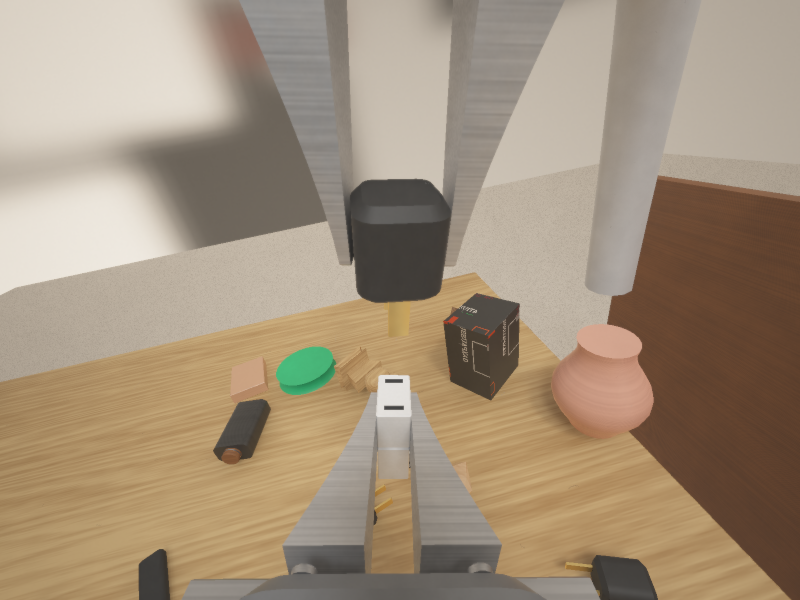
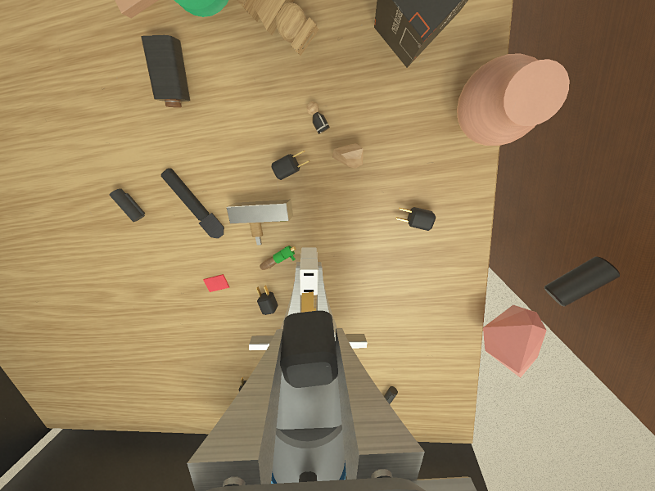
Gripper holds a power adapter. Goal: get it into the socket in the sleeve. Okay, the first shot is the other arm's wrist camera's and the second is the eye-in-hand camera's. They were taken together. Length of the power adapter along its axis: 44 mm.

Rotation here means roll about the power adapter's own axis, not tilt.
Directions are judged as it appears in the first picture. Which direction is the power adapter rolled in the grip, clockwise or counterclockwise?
counterclockwise
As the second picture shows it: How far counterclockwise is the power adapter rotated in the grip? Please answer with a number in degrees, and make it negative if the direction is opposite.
7.3
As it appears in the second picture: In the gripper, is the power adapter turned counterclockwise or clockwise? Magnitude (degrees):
counterclockwise, 7.3°
